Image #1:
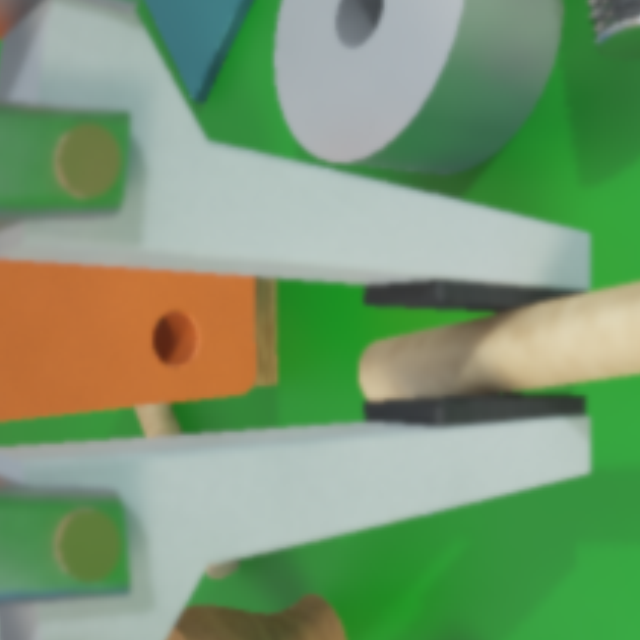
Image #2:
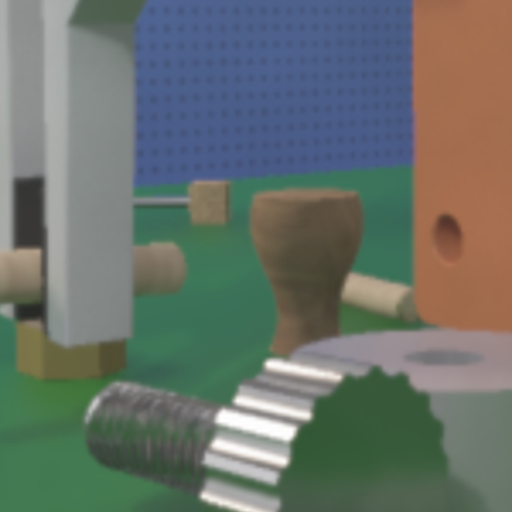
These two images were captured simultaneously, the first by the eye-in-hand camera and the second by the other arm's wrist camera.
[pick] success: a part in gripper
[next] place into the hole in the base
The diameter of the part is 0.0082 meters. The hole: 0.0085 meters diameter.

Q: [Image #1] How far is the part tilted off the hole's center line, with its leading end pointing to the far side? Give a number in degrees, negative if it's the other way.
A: +4

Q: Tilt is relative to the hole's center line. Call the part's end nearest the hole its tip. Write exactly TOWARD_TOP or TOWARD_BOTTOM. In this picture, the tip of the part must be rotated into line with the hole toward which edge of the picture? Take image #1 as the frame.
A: TOWARD_TOP

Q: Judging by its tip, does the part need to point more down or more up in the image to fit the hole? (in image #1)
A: up

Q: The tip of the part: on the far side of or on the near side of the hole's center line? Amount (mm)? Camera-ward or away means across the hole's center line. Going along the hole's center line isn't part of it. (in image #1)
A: 2 mm to the far side

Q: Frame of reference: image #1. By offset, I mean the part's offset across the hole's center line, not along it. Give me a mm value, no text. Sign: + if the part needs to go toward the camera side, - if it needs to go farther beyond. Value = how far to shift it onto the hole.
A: 2
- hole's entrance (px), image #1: (176, 339)
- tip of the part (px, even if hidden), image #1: (383, 375)
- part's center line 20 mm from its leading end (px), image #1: (493, 354)
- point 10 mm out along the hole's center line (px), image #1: (205, 340)
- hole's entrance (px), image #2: (447, 239)
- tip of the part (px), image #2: (173, 269)
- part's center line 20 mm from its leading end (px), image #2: (70, 274)
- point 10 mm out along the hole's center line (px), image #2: (400, 244)
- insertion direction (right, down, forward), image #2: [0.88, -0.06, 0.47]
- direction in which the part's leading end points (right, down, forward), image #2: [0.79, -0.01, 0.61]
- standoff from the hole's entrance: 53 mm
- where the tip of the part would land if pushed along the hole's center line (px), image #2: (436, 245)
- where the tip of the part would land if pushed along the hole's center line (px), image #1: (183, 359)
